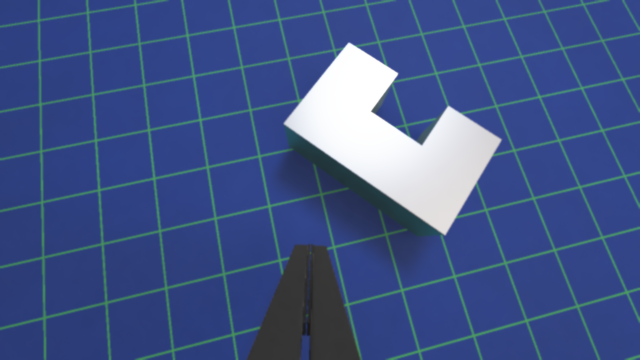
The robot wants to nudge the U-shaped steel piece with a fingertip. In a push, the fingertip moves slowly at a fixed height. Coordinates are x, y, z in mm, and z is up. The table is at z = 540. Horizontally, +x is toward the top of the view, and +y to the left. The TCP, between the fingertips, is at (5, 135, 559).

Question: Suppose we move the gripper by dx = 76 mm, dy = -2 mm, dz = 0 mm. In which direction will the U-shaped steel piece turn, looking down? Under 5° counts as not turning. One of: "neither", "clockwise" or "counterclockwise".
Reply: clockwise

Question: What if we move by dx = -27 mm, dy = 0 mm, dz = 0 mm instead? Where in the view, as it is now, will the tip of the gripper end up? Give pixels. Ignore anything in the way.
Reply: (310, 325)

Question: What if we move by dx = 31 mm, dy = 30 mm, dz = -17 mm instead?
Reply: (246, 180)

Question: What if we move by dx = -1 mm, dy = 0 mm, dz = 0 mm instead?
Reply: (310, 251)
